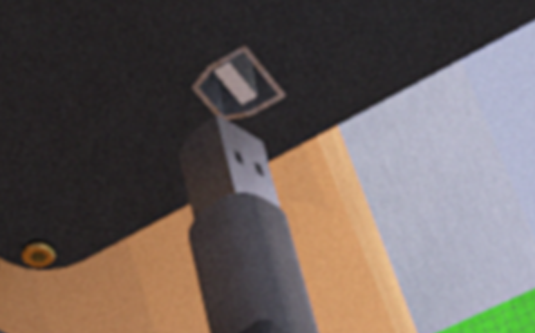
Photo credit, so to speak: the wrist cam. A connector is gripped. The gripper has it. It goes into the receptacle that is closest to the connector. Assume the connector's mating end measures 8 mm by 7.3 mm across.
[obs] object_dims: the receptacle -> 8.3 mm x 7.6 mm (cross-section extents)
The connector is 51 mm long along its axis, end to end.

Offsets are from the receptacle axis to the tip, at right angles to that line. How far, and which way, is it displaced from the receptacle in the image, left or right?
3.1 mm left
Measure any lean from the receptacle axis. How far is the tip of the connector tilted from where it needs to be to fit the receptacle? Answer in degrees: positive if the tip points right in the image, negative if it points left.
-6°
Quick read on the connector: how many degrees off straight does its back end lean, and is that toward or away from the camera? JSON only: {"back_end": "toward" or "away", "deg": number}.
{"back_end": "away", "deg": 7}
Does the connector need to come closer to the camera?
No.
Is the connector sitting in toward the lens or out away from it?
in
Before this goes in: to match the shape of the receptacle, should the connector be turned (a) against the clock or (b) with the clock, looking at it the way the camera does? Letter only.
b
